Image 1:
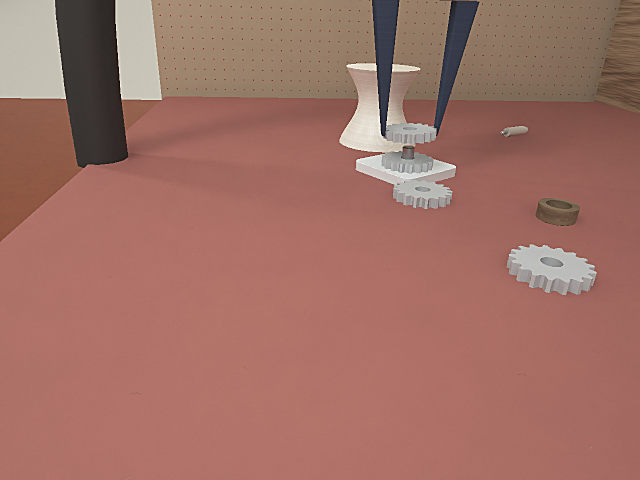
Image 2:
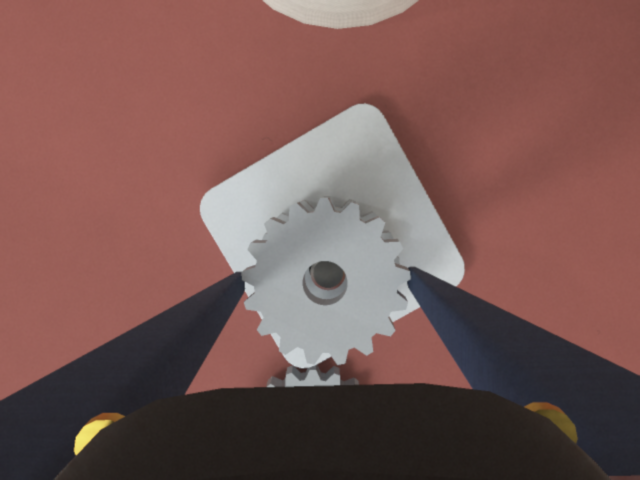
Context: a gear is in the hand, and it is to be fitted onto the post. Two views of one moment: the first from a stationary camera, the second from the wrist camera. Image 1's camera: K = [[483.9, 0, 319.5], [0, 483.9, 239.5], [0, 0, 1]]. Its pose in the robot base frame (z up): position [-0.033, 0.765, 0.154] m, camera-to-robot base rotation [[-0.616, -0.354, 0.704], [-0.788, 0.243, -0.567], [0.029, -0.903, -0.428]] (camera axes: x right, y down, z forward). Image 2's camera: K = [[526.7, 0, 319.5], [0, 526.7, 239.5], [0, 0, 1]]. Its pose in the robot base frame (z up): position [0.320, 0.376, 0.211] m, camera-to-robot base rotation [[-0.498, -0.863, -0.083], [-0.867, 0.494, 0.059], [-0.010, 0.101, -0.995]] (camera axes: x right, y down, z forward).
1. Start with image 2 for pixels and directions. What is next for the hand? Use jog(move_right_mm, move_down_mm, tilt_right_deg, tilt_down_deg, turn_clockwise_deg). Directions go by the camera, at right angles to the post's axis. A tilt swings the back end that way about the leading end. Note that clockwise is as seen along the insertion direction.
jog(0.6, 0.0, 3, 0, 0)
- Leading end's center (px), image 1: [409, 137]
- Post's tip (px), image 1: [408, 146]
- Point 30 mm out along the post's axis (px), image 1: [412, 116]
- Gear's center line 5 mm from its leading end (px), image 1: [409, 132]
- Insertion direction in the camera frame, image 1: [-0.03, 0.90, 0.43]
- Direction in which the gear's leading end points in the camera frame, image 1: [0.02, 0.90, 0.44]
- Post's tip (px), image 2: [328, 273]
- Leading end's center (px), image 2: [326, 278]
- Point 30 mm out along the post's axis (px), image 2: [328, 290]
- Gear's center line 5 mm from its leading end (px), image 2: [325, 280]
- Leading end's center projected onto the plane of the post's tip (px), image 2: [326, 273]
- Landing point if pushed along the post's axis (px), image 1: [408, 146]
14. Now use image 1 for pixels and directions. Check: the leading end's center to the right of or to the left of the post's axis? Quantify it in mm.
Left, 0.6 mm
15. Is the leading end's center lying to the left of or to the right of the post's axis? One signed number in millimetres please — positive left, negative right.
0.6
